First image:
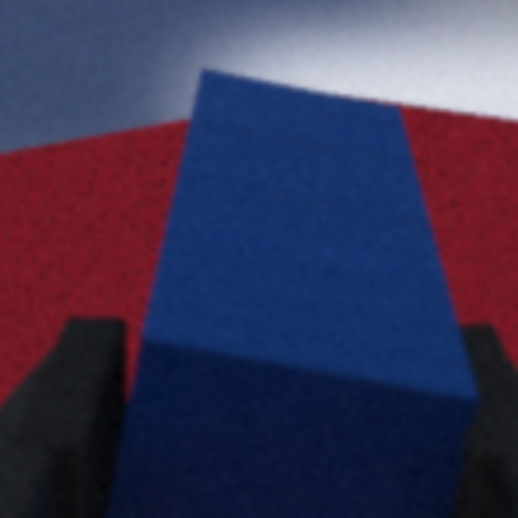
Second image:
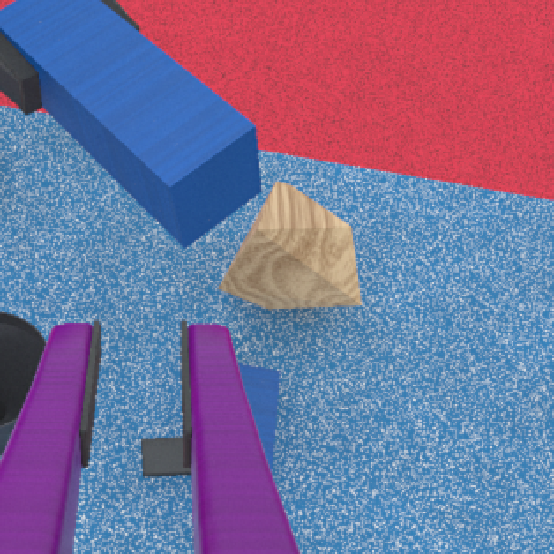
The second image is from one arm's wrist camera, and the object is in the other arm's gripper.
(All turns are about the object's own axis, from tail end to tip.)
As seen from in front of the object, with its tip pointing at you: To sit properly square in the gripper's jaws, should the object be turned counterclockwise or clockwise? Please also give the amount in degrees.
10.1° clockwise
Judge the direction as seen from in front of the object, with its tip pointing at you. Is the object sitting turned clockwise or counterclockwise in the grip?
Counterclockwise
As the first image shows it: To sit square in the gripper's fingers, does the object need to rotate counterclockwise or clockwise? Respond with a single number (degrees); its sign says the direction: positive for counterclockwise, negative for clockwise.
10.1
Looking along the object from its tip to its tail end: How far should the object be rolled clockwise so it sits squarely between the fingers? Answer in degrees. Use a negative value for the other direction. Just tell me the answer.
10.1
